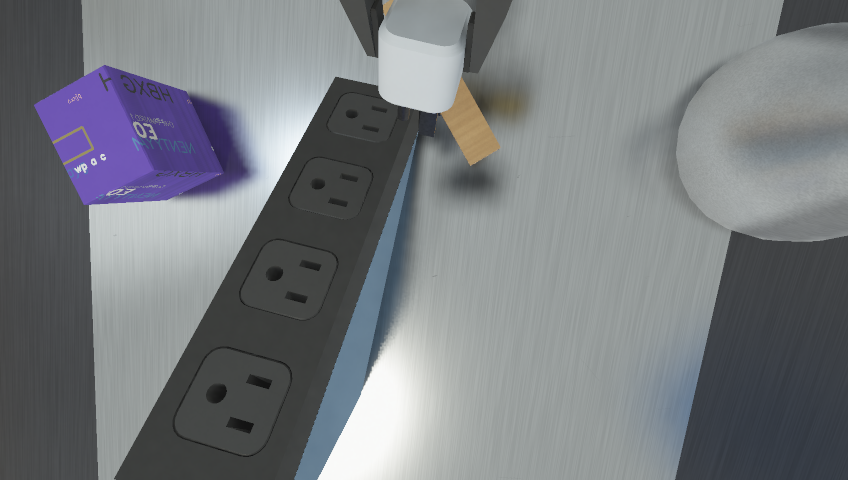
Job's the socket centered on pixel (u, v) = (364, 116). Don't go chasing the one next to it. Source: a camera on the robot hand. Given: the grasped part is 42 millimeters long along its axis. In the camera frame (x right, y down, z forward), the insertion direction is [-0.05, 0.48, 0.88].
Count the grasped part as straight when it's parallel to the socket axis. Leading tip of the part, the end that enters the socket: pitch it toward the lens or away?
Away
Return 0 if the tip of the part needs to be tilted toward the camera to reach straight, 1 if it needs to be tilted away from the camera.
1
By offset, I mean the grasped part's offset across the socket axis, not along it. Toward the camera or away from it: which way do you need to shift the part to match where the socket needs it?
Away
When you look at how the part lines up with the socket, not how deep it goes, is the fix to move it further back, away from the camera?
Yes
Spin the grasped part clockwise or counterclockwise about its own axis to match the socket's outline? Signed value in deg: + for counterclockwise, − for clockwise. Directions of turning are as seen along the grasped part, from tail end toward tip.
-1
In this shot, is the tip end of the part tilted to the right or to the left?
It's tilted to the left.
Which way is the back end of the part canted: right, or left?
It's canted right.
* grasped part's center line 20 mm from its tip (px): (422, 78)
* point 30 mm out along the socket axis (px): (357, 57)
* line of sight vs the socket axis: 47°
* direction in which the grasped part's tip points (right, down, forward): [-0.10, 0.51, 0.86]
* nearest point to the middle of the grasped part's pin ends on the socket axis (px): (360, 88)
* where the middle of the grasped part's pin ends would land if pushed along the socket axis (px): (416, 147)
